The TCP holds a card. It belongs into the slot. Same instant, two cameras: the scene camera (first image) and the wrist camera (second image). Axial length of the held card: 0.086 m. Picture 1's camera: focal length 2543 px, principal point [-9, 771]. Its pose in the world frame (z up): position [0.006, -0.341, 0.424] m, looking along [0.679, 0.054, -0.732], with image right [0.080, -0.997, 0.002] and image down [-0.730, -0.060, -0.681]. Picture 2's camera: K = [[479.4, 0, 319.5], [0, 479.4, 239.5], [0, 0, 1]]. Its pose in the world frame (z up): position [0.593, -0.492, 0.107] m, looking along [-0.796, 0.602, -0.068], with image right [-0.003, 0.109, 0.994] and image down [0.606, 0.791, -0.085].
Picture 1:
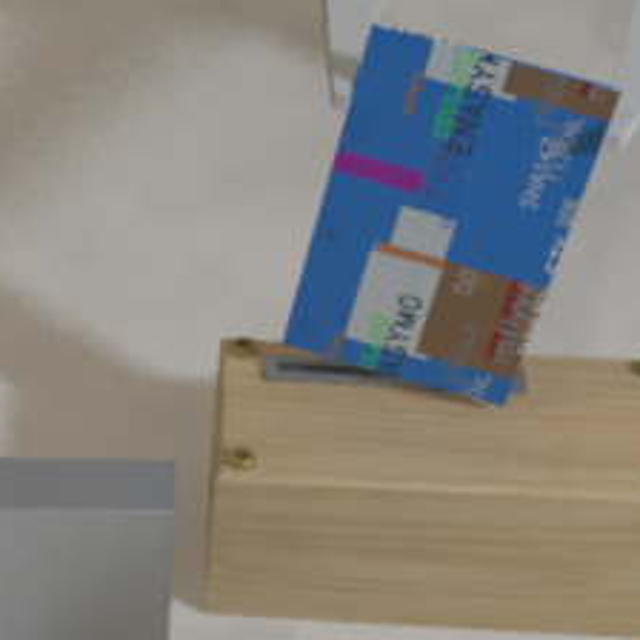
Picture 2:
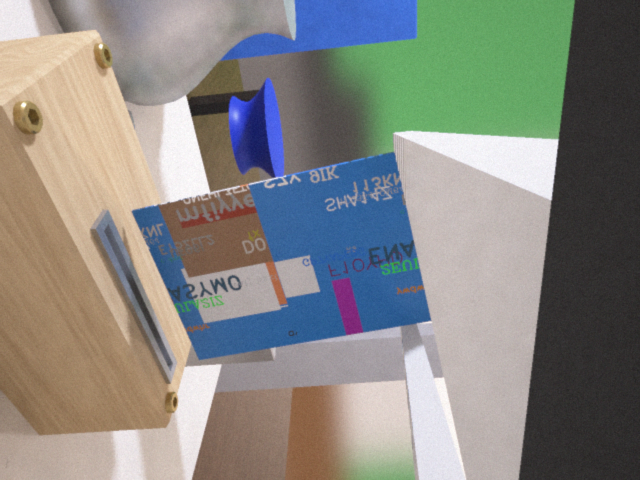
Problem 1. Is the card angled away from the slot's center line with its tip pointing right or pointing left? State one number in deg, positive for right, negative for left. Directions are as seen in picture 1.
-8
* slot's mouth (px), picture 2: [143, 306]
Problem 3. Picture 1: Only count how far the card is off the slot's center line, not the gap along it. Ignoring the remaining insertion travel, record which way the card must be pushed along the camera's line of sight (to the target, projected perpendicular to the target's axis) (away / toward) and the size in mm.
Away, 7.4 mm
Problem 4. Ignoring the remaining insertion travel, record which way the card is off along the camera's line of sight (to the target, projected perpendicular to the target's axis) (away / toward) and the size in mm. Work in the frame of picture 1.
Toward, 7.4 mm
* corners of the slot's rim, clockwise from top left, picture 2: [108, 223], [173, 363], [170, 371], [103, 231]
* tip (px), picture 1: [392, 374]
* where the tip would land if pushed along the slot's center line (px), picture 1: [390, 391]
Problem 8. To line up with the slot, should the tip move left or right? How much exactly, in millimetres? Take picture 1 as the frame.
0.6 mm right
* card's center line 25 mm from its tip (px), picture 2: [246, 275]
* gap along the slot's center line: 5.0 mm
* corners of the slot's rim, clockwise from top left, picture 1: [276, 362], [514, 374], [515, 382], [276, 370]
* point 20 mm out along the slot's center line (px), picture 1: [405, 304]
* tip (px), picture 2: [167, 290]
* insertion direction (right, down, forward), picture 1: [0.00, 0.68, 0.73]
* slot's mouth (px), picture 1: [395, 372]
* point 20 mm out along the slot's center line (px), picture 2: [210, 300]
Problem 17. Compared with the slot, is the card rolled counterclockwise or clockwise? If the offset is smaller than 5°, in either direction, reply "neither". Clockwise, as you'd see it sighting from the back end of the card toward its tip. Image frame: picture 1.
clockwise
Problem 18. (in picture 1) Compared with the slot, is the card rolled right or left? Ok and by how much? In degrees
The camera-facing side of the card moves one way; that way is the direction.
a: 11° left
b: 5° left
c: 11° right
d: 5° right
a
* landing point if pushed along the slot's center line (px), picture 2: [151, 292]
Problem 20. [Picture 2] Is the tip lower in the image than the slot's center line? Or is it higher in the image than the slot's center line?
higher
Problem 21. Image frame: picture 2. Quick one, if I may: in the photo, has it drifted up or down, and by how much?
Up, 3.9 mm
